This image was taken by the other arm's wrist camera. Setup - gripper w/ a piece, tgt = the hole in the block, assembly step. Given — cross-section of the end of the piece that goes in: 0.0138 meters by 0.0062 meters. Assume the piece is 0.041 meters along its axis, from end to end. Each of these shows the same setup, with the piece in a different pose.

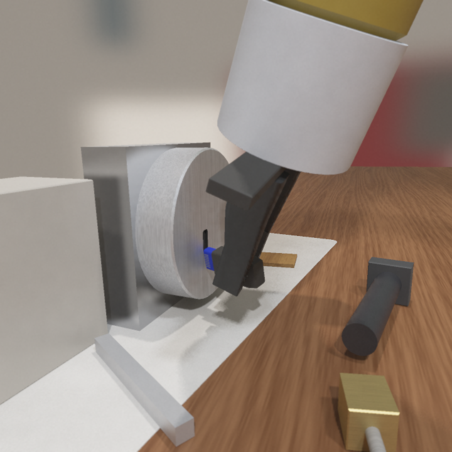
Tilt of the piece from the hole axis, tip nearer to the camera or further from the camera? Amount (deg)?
Further, 19°
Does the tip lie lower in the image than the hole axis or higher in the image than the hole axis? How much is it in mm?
Lower, 10 mm
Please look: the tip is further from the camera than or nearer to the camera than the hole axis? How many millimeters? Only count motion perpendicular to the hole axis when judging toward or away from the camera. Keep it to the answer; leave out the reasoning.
Further, 4 mm
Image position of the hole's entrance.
(205, 240)

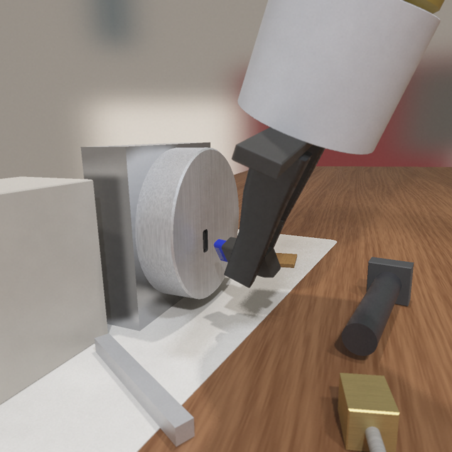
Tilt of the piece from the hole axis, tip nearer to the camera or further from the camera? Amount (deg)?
Further, 21°
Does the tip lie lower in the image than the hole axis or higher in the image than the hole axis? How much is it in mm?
Lower, 4 mm
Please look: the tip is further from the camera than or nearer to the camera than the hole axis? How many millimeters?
0 mm
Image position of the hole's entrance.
(205, 240)

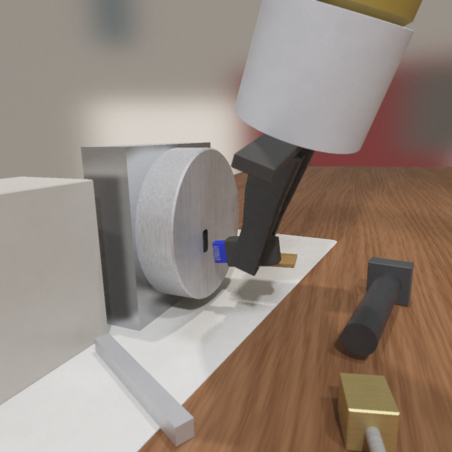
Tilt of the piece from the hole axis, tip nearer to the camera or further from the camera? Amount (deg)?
Nearer, 1°
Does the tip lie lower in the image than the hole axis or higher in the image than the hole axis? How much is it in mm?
Lower, 6 mm
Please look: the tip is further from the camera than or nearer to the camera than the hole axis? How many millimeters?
Further, 7 mm
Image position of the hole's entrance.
(205, 240)

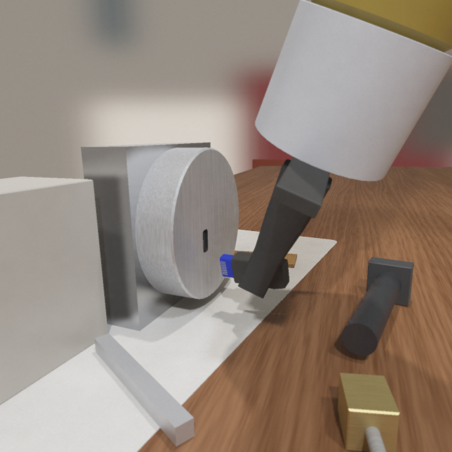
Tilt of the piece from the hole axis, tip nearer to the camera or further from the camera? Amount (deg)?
Further, 6°
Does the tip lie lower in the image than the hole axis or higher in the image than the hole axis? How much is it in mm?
Lower, 14 mm
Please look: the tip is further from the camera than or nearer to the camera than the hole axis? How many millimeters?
Further, 4 mm
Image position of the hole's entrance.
(205, 240)

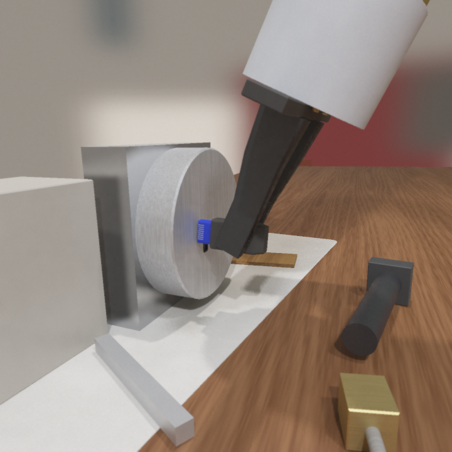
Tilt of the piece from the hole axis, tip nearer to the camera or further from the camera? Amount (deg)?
Nearer, 3°
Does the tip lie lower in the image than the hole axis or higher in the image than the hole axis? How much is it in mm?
Higher, 6 mm
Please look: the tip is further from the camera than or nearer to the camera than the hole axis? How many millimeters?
Nearer, 11 mm
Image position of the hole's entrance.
(205, 240)

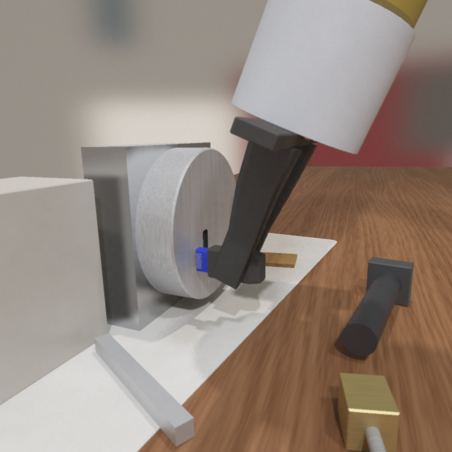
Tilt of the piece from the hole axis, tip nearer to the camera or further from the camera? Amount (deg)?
Further, 4°
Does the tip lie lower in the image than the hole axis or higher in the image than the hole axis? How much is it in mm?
Lower, 11 mm
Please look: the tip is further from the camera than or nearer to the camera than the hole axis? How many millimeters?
Nearer, 11 mm
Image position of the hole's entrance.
(205, 240)

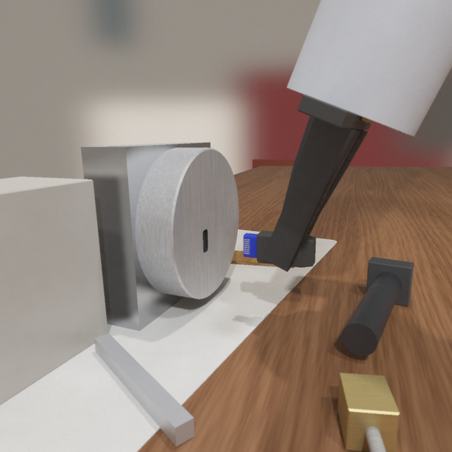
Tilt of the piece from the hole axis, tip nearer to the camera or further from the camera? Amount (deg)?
0°
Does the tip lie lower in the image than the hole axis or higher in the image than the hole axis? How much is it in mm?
0 mm
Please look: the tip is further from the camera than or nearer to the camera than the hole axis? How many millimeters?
0 mm
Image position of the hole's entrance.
(205, 240)

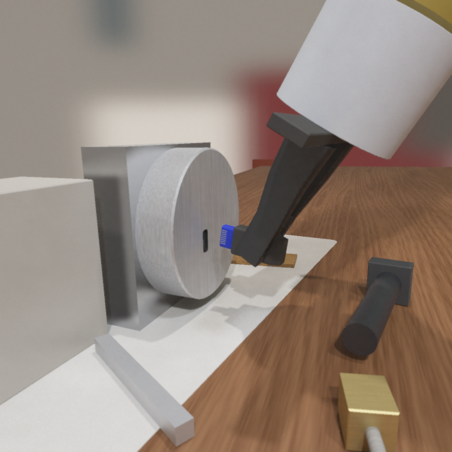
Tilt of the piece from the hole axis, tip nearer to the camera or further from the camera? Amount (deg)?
Further, 1°
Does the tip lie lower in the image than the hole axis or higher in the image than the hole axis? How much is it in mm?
Higher, 4 mm
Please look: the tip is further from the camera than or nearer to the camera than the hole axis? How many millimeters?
Further, 6 mm
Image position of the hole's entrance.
(205, 240)
